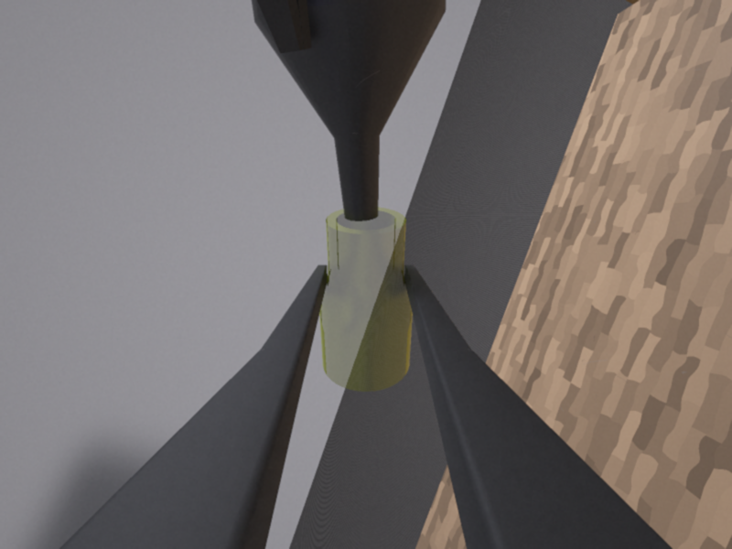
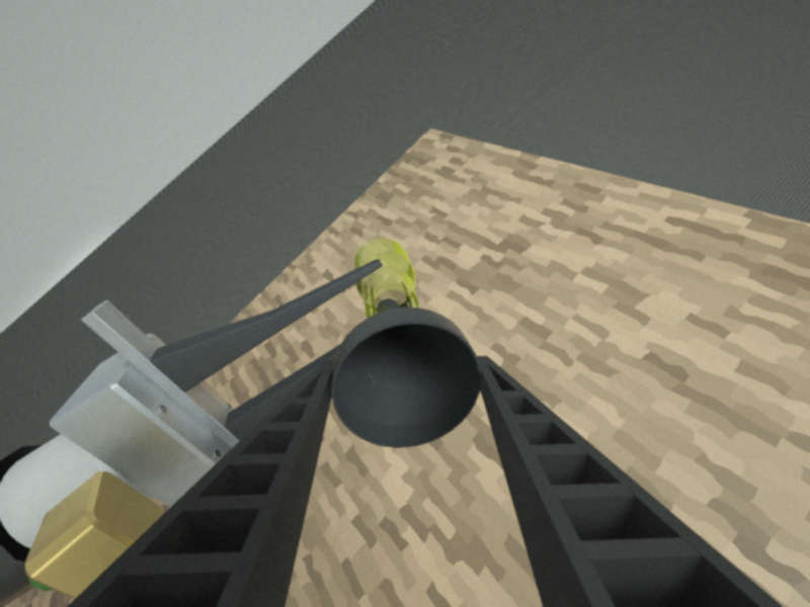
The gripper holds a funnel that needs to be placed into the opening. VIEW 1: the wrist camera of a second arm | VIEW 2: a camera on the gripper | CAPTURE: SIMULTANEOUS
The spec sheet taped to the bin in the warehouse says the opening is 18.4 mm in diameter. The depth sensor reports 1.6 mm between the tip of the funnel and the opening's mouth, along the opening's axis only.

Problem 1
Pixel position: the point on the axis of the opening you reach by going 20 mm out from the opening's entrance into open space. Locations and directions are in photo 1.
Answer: [365, 152]
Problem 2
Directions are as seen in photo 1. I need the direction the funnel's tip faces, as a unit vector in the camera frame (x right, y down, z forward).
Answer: [0.05, 0.90, 0.43]
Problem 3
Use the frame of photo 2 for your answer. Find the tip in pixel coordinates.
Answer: [387, 309]
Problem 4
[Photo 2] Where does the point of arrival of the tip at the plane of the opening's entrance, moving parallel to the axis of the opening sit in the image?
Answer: [387, 307]
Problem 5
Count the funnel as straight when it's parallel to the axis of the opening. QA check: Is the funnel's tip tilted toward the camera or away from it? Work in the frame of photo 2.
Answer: The tip is tilted 3° away from the camera.
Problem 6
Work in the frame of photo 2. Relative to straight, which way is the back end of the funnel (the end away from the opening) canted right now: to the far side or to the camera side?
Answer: Camera side
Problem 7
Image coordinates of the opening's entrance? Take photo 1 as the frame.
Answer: [365, 219]
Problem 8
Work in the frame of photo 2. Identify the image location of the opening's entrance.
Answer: [392, 308]
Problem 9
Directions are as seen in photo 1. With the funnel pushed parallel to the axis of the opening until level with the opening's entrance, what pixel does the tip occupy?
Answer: [361, 220]
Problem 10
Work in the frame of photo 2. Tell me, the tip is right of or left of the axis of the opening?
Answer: Left
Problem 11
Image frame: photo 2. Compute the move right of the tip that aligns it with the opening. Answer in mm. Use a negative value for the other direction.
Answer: +2
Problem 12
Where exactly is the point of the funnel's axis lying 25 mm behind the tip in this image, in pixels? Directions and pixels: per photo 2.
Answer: [394, 334]
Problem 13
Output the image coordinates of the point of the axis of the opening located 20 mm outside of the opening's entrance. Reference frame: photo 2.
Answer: [397, 330]
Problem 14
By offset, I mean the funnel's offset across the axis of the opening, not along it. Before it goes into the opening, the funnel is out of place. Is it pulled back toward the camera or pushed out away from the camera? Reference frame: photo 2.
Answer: Pulled back
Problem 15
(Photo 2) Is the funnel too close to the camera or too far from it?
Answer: Too close
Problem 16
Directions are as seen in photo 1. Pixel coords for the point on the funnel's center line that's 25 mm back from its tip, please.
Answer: [356, 128]
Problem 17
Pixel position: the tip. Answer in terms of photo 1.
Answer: [361, 215]
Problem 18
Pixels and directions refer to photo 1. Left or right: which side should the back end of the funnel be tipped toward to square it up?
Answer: Right
